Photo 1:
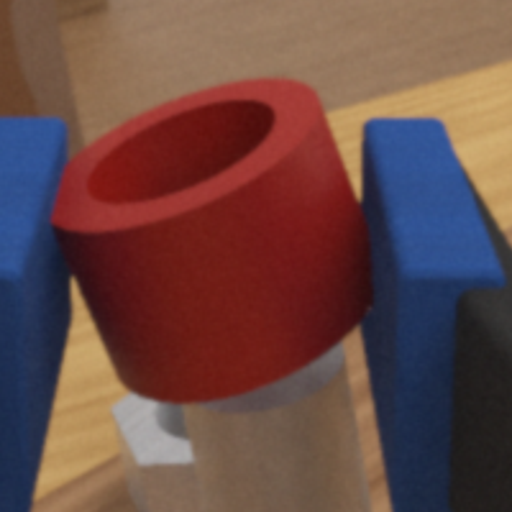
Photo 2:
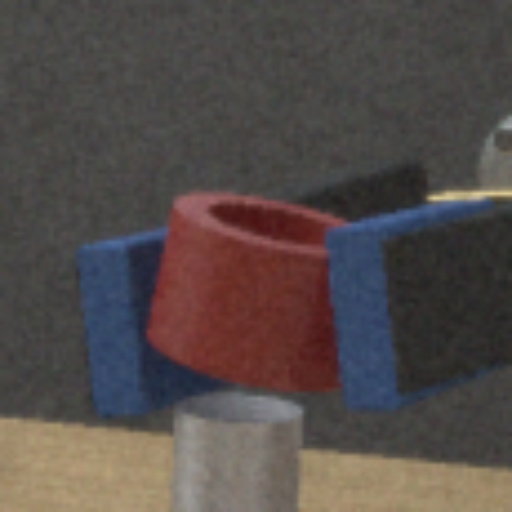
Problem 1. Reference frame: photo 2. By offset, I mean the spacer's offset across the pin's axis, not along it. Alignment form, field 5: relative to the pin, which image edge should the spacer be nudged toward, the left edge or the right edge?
Left edge

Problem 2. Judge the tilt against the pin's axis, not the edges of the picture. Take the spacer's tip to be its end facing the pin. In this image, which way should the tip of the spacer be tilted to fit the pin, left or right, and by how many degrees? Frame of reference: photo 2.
Right, 9 degrees

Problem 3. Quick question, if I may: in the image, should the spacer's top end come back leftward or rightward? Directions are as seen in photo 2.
It should come back 9° leftward.

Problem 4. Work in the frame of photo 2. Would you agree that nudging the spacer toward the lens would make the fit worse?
No

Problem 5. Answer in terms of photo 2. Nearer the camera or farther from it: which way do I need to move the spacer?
Nearer the camera.

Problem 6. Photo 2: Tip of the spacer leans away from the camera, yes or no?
Yes

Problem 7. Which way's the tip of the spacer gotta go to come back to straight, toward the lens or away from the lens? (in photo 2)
Toward

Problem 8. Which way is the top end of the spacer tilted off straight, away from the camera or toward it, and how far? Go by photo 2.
Toward the camera, 5 degrees
